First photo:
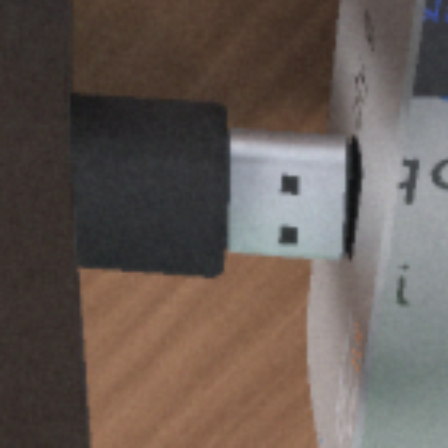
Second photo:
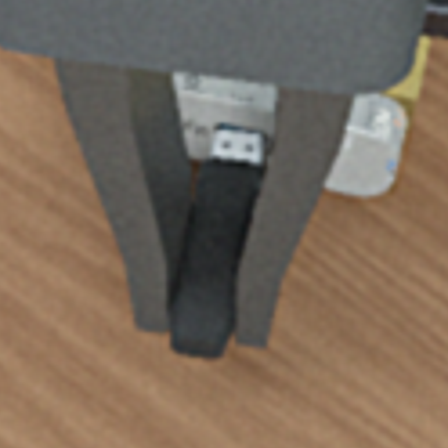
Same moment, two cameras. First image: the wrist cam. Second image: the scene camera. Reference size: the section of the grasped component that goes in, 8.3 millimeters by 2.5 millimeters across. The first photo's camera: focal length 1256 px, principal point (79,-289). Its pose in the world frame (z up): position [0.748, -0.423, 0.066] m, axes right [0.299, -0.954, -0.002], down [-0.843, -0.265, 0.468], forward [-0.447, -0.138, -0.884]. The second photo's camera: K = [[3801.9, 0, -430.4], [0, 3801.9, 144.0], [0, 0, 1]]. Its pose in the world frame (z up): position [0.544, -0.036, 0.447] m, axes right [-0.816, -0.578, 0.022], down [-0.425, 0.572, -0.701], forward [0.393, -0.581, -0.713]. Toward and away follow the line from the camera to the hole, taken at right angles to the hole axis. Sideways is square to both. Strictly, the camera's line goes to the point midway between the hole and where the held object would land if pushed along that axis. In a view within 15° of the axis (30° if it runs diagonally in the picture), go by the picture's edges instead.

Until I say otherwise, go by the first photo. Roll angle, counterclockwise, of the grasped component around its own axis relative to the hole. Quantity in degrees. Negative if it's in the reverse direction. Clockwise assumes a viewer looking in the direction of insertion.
7
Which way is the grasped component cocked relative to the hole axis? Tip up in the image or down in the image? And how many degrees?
down, 4°
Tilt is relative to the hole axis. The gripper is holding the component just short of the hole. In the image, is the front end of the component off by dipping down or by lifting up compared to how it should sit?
down
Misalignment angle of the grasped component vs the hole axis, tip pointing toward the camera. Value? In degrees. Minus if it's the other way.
6
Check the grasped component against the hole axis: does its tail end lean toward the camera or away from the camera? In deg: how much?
away, 6°
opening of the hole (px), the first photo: (352,198)
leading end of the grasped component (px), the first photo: (346,198)
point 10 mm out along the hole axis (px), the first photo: (180,200)
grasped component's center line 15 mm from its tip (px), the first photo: (91,181)
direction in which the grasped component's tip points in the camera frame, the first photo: [0.99, 0.02, -0.13]
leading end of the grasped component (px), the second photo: (240,135)
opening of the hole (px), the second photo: (241,134)
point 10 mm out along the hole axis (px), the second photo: (230,177)
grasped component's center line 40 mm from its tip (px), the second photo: (199,333)
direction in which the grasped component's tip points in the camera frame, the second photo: [0.26, -0.77, 0.59]
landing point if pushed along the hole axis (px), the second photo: (241,134)
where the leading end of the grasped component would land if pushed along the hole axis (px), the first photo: (352,198)
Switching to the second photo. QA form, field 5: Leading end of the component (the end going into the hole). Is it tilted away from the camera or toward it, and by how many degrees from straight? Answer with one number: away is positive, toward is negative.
-7°
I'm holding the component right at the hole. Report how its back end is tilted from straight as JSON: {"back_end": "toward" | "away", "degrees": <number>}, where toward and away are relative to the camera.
{"back_end": "away", "degrees": 7}
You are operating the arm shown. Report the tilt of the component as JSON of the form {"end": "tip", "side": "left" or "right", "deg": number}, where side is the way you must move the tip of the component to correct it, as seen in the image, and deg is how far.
{"end": "tip", "side": "right", "deg": 2}
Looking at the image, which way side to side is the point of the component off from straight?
Left
